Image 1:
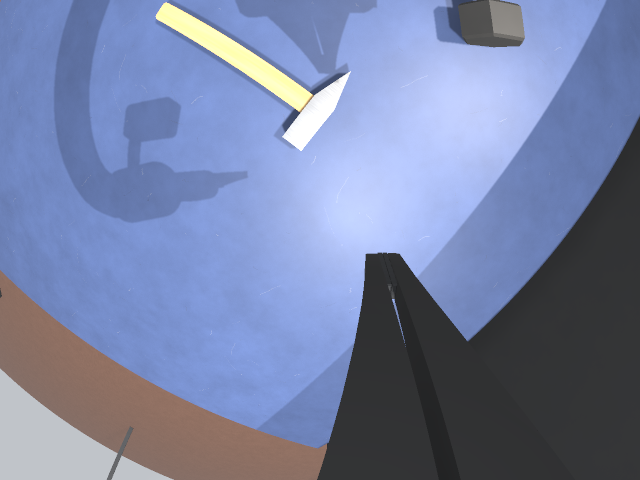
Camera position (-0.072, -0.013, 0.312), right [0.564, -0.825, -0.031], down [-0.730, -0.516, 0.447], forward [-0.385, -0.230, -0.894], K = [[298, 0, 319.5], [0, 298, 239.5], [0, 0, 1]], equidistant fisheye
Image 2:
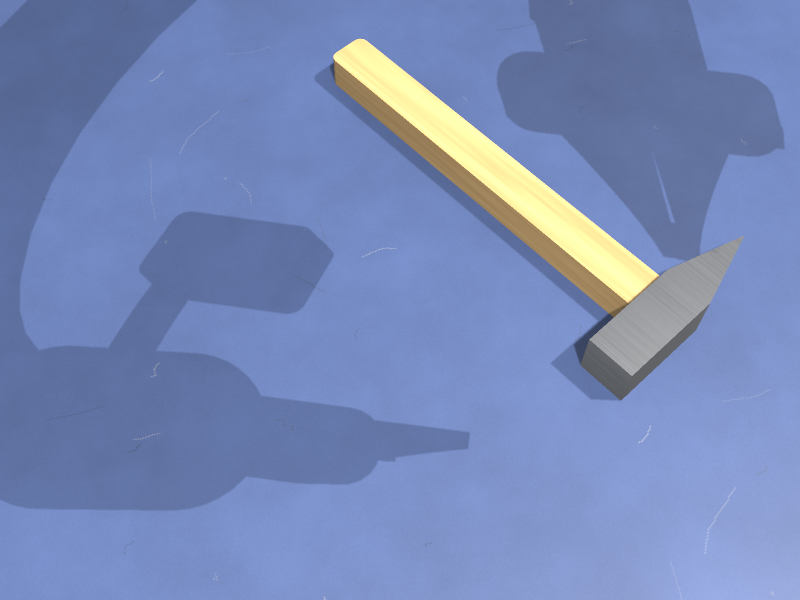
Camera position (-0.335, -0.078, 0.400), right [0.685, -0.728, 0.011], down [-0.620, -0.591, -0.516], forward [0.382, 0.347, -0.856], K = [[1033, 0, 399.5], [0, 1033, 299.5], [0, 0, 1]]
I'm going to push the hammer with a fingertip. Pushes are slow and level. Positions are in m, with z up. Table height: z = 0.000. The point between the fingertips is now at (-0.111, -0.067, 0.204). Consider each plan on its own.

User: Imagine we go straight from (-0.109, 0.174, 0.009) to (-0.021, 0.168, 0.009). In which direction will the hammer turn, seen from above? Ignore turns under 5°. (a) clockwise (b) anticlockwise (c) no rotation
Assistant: a

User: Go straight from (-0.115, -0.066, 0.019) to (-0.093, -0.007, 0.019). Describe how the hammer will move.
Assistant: It slides along with almost no turn.

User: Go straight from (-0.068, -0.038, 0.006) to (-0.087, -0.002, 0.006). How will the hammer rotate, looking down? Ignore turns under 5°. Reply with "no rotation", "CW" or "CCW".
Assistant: no rotation

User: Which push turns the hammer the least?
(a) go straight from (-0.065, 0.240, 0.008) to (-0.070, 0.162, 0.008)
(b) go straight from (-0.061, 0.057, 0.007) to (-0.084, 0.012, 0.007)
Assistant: (a)

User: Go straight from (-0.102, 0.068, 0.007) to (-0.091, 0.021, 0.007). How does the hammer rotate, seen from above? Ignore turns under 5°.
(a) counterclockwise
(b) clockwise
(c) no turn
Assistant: b
